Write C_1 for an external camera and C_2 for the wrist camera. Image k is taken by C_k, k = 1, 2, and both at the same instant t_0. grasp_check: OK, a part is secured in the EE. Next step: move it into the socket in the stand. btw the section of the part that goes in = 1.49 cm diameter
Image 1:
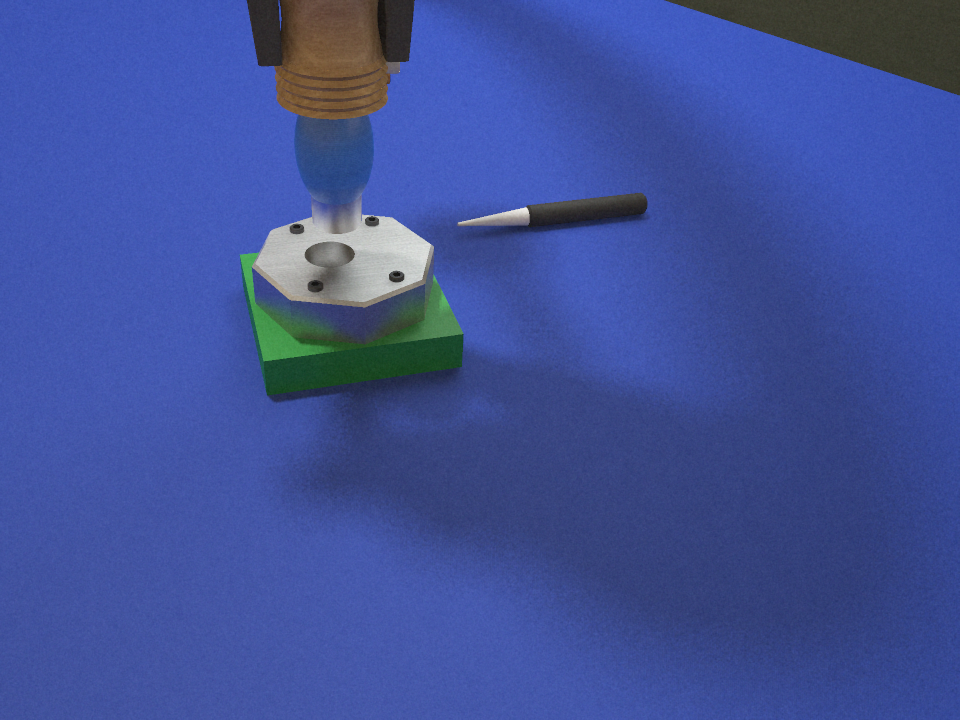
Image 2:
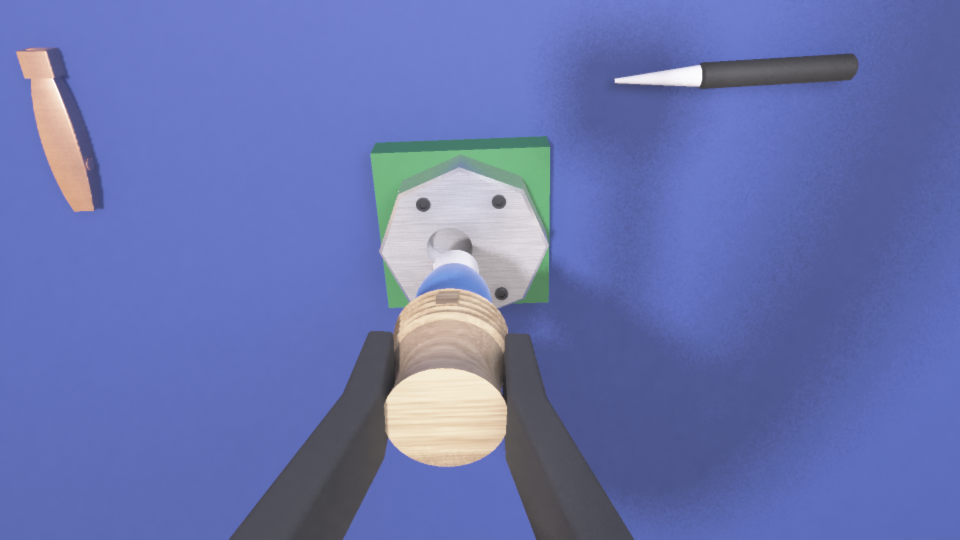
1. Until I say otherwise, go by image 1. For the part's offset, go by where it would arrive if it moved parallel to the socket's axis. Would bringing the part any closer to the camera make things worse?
Yes

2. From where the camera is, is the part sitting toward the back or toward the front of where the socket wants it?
front

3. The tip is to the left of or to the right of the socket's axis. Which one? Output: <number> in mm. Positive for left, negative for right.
-3

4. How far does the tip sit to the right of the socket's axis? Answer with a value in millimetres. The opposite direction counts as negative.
+3
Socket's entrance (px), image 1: [329, 254]
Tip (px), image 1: [337, 222]
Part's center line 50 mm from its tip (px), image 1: [331, 60]
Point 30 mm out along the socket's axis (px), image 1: [325, 166]
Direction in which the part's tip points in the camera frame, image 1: [-0.06, 0.79, 0.61]
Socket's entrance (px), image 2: [449, 248]
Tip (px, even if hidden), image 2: [455, 269]
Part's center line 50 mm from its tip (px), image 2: [449, 361]
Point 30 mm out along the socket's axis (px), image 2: [445, 292]
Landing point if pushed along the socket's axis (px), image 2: [457, 253]
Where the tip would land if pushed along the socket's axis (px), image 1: [338, 256]
